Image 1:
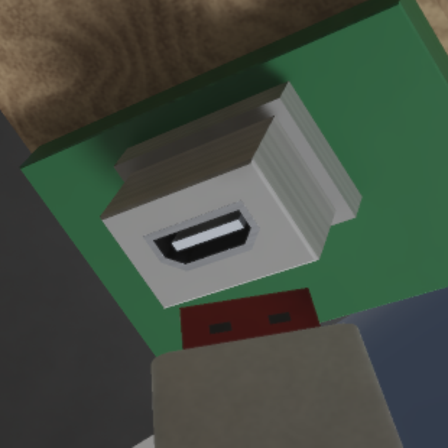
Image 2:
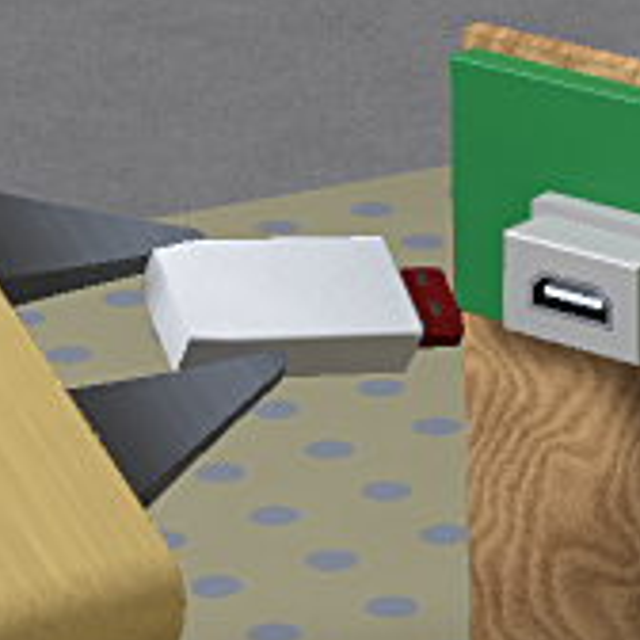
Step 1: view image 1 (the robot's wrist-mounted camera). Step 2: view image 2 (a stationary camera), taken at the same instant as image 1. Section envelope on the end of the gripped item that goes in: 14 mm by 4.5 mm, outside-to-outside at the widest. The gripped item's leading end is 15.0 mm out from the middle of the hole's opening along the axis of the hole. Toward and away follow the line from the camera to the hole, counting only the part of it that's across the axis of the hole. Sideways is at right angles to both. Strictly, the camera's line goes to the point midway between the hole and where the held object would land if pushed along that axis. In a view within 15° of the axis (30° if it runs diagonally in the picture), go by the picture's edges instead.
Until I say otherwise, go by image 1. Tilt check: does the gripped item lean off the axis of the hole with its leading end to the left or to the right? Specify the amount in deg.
Left, 21.8°
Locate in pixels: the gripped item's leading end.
[245, 313]
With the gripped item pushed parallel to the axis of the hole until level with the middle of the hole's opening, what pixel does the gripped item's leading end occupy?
[283, 222]
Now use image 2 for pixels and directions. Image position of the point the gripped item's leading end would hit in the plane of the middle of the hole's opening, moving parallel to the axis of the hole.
[509, 274]
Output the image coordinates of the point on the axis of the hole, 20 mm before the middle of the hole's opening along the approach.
[490, 336]
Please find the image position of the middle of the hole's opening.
[570, 299]
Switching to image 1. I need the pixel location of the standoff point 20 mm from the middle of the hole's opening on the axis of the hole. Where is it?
[137, 365]
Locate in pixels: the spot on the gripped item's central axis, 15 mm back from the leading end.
[267, 423]
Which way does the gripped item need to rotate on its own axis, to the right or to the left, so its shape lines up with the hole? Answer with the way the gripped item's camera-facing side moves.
Left
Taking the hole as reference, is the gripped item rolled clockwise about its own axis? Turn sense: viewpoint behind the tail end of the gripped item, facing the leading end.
Yes
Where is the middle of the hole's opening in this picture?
[204, 239]
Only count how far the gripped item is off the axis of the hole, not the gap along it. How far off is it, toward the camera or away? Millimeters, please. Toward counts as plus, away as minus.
+9 mm
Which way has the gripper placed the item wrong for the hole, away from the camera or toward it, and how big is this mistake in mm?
Toward the camera, 9 mm.
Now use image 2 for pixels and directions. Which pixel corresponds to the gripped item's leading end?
[449, 302]
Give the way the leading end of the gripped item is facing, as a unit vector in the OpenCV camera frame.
[0.86, -0.08, 0.50]
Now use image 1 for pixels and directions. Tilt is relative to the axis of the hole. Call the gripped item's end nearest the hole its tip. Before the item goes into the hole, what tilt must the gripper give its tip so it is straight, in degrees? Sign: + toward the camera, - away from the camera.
+16.8°
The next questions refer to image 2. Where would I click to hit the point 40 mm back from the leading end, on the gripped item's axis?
[206, 310]
